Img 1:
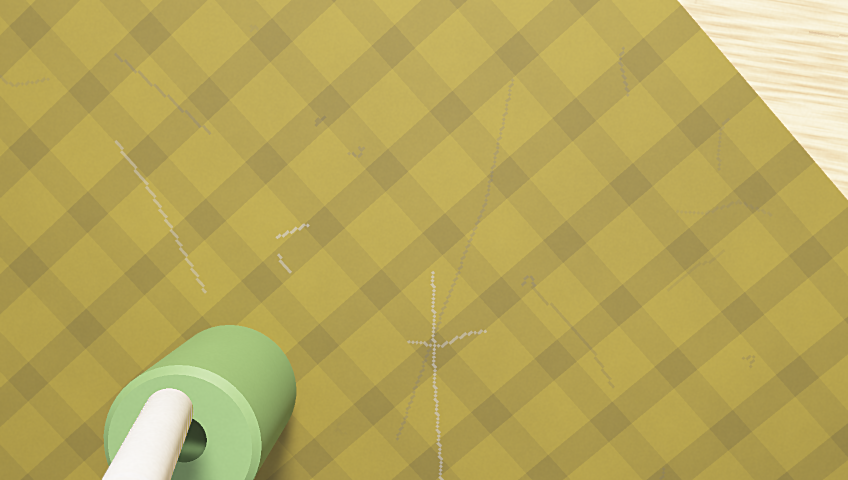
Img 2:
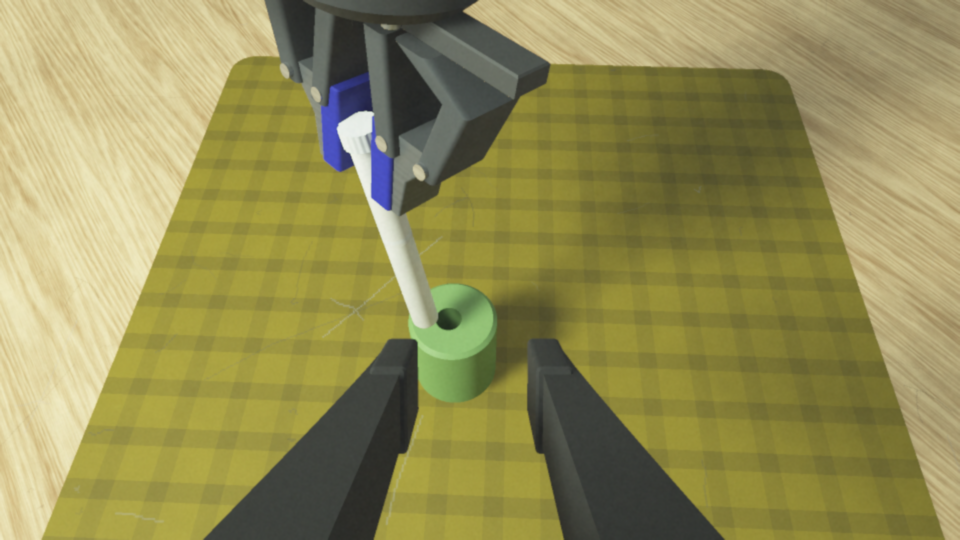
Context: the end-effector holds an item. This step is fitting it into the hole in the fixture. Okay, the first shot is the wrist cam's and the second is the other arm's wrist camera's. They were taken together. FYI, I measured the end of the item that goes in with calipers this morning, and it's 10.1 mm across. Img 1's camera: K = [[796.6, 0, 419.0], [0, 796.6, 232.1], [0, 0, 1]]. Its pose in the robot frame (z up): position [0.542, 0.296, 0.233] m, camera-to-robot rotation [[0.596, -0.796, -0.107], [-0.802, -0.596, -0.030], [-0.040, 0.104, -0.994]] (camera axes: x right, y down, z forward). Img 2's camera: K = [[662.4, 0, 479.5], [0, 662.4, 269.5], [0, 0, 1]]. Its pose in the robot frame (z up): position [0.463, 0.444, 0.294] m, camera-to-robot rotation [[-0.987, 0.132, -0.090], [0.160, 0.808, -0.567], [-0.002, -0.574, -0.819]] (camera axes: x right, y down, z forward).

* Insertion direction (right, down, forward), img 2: [0.00, 0.57, 0.82]
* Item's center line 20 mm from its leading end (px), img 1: [153, 444]
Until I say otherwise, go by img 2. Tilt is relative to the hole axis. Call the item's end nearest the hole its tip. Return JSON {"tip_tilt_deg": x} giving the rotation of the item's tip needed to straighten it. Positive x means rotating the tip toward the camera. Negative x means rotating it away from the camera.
{"tip_tilt_deg": -9}
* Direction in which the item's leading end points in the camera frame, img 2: [0.15, 0.67, 0.72]
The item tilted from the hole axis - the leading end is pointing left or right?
Right
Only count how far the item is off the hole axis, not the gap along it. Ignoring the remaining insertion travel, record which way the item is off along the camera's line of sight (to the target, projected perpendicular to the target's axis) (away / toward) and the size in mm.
Toward, 5.6 mm
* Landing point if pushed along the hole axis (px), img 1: [186, 394]
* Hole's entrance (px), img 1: [183, 439]
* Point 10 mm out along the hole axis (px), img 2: [447, 306]
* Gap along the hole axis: 11.1 mm
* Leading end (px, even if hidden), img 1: [169, 410]
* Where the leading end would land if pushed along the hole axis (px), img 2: [427, 333]
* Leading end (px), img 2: [426, 319]
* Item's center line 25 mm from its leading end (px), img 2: [411, 276]
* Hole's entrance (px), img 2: [448, 319]
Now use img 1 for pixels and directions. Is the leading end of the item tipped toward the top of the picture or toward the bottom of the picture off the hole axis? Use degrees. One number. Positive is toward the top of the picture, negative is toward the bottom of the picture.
-1
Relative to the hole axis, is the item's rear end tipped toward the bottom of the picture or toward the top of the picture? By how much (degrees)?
1 degree up
